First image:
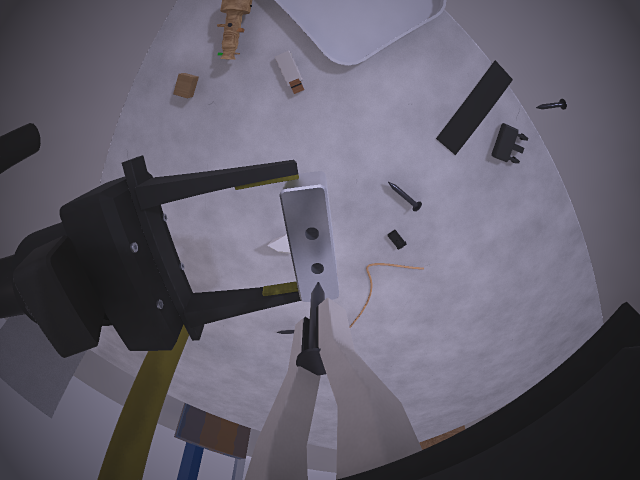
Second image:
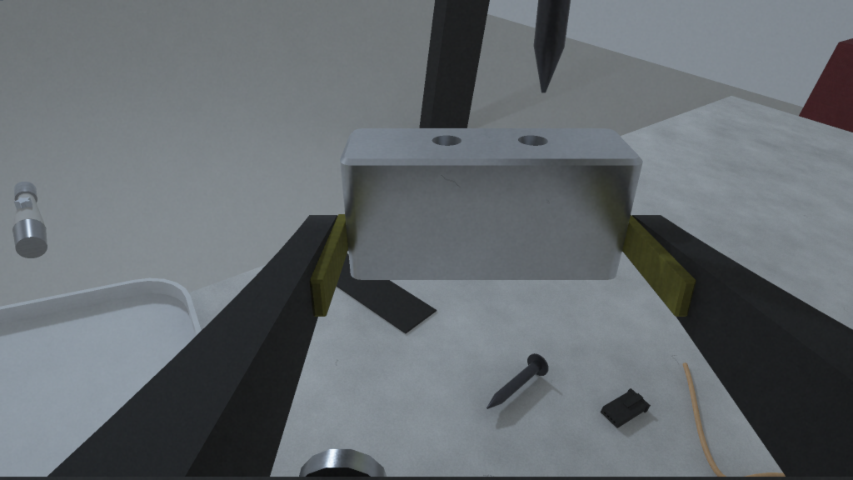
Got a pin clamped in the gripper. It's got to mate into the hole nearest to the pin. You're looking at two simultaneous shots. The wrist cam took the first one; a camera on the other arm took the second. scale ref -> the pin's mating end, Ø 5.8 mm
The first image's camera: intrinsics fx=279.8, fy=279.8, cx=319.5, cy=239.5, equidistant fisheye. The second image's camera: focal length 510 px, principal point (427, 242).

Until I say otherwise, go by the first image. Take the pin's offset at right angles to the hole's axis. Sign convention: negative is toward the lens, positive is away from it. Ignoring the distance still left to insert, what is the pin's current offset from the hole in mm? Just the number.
1.0
